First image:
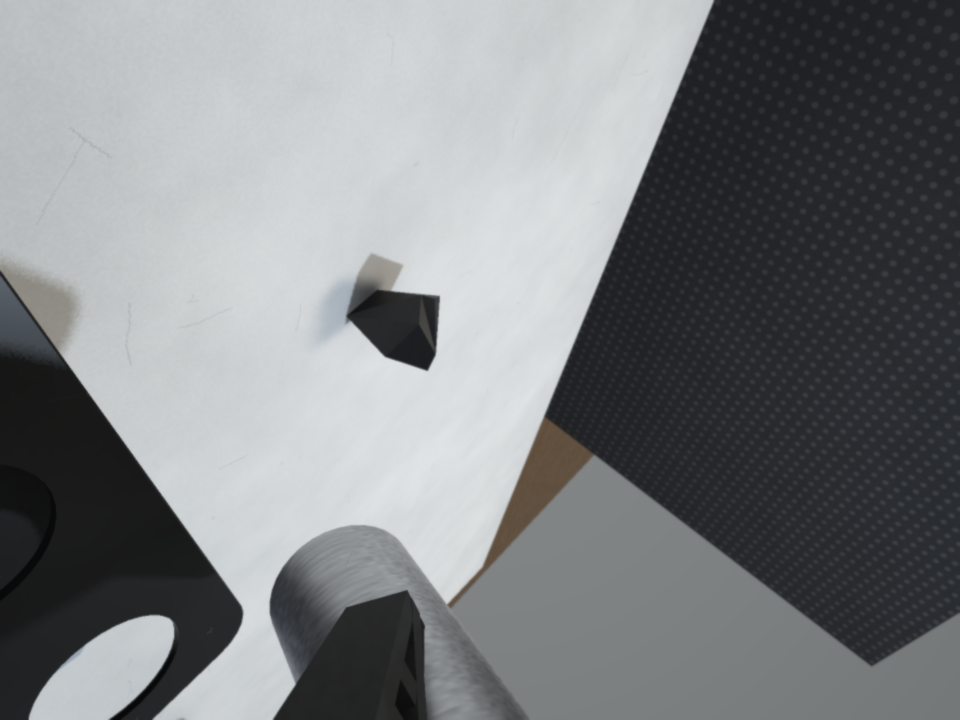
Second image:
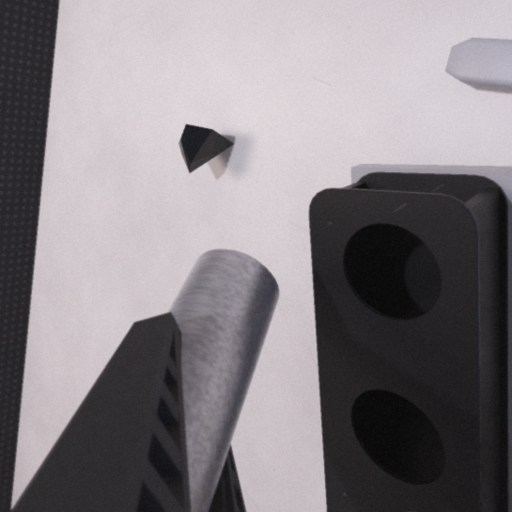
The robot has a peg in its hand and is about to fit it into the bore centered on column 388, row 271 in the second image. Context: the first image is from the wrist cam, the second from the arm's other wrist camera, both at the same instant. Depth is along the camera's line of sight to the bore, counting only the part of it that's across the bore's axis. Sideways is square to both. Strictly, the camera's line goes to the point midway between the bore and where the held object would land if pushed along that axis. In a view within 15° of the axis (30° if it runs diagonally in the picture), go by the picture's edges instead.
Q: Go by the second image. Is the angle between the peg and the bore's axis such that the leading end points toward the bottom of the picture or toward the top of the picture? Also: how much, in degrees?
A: 30 deg up

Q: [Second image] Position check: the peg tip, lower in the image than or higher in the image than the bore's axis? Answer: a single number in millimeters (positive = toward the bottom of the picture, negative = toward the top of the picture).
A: -19.7

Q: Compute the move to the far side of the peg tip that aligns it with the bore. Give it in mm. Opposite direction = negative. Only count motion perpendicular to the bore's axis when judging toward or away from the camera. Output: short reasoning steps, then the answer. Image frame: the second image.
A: The second image: leading end at x=237, y=277, bore at x=388, y=271
The first image: leading end at x=340, y=584, bore at x=109, y=681
Let g be the gap along the axis, d the offset away from the second image's camera, and s the offset downward in the second image
s ≈ -19.7 mm
In the second image it looks 35.7 mm out along the axis: 0.51 g + 0.85 d + 0.12 s = 35.7
In the first image it looks 13.8 mm out along the axis: 0.85 g - 0.34 d - 0.39 s = 13.8
Solving: g = 20.2 mm, d = 32.6 mm
=> -32.6
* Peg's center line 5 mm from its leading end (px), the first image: x=348, y=600
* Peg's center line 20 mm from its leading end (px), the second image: x=213, y=331
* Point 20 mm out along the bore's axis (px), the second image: x=354, y=297
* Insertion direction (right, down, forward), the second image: [0.69, -0.16, 0.71]
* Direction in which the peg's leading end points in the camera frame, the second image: [0.36, -0.56, 0.75]
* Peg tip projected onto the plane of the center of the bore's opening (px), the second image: x=276, y=258
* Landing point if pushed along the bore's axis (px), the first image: x=272, y=524

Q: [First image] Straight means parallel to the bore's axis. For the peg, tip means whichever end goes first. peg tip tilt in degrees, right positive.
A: 15

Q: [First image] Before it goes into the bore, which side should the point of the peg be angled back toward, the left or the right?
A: It should be angled back toward the left.
